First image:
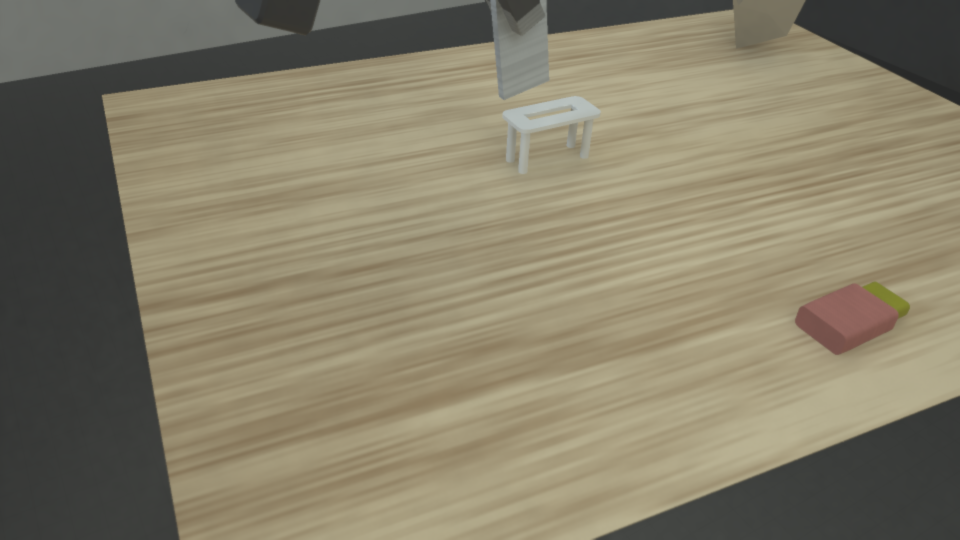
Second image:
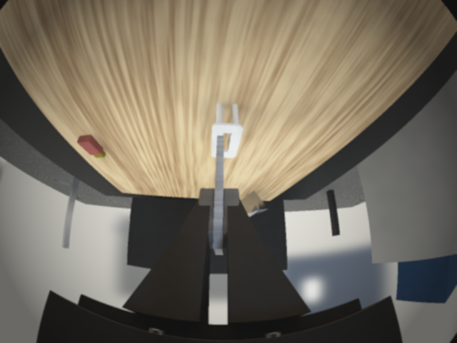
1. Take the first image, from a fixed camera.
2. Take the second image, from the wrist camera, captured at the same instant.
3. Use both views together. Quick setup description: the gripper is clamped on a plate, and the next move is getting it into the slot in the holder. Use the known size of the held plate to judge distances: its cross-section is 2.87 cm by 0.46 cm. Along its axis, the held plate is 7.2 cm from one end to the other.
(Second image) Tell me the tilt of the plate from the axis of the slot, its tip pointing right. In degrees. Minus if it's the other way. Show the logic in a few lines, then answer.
Tip at (220, 149)
50 mm back along its center line: (219, 215)
If it were straight, that would be at (220, 218)
The difference has a component of 0.6 px left
At about 1.66 px/mm, that's 0.6 / 1.66 = 0.4 mm
Its back end leans asin(0.4 / 50) = 0° that way
=> 0

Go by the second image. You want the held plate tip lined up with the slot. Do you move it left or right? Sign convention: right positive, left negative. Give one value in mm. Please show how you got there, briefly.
Tip at (220, 149), slot at (226, 143)
Gap along the axis ≈ 20.0 mm
Pushed straight in, it lands at (221, 127)
Its miss has a component of 5.0 px left
Scale that way ≈ 1.19 px/mm
Offset = 5.0 / 1.19 = 4.2 mm
=> +4.2

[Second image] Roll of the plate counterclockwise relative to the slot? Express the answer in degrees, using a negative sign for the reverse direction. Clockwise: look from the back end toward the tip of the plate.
+5

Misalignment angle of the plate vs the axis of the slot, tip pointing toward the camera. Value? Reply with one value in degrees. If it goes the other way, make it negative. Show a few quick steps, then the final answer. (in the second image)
If it were straight, the plate would be seen about 58° from end-on
It's seen about 49° from end-on
Its back end leans 58 - 49 = 9° toward the camera, so its tip points away from the camera
=> -9

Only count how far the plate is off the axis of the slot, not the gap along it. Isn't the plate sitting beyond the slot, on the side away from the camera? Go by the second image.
No

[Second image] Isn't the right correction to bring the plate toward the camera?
No
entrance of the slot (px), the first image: (551, 111)
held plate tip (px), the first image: (524, 89)
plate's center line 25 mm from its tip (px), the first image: (521, 44)
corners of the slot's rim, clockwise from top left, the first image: (523, 114), (571, 104), (578, 109), (530, 119)
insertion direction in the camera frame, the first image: [-0.04, 0.80, 0.60]
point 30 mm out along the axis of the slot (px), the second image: (226, 174)
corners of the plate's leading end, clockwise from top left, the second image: (217, 135), (223, 135), (223, 161), (218, 161)
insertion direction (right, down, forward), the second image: [0.00, -0.92, 0.38]
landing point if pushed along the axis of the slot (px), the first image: (521, 124)
